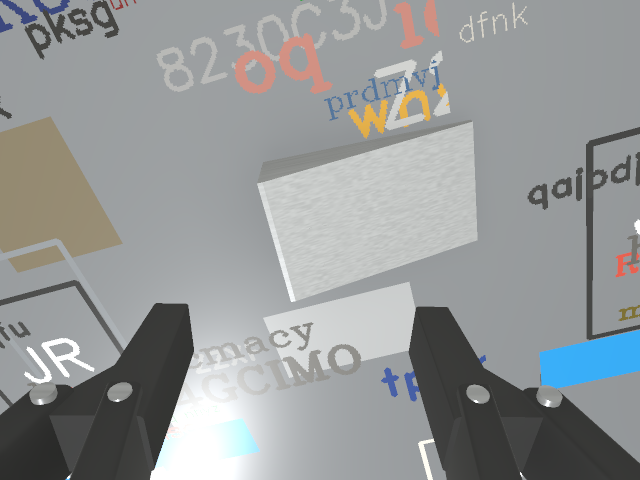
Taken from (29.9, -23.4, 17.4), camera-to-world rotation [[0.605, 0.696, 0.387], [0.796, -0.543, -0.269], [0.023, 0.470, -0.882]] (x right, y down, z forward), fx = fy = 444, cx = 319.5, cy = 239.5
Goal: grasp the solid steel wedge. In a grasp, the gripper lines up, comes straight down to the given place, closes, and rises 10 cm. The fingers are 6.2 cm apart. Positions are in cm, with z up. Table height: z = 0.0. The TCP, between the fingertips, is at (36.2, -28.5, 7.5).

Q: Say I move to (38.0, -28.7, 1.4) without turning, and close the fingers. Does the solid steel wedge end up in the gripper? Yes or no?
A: No

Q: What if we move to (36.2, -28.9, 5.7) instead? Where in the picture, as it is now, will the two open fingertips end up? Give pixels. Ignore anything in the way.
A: (194, 298) and (388, 301)

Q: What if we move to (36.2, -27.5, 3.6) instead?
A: (236, 243) and (411, 246)

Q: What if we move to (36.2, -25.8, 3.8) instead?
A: (275, 217) and (457, 221)

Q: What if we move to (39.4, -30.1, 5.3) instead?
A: (238, 364) and (408, 365)

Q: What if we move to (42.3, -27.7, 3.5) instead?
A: (335, 346) and (485, 348)

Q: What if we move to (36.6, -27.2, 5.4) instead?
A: (245, 272) and (438, 275)

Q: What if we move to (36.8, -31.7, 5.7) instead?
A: (148, 351) and (331, 352)
